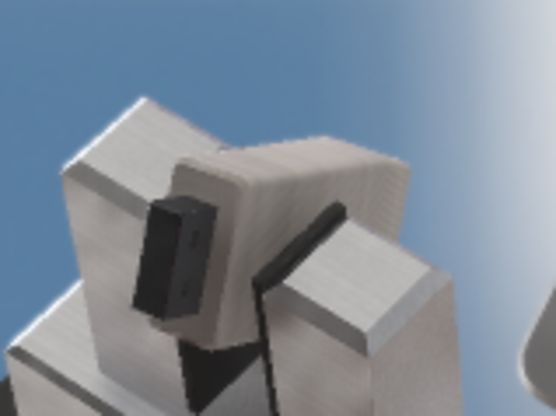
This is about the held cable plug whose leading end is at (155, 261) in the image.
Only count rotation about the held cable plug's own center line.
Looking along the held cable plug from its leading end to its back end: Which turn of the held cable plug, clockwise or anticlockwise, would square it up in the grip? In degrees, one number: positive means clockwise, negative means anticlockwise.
9.9
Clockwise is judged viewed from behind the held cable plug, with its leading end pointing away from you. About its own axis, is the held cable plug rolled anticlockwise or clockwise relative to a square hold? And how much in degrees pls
Clockwise, 9.9°
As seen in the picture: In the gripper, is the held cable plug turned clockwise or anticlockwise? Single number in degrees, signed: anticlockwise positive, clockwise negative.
9.9
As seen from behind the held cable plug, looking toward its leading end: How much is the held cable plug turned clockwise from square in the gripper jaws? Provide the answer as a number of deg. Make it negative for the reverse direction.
9.9
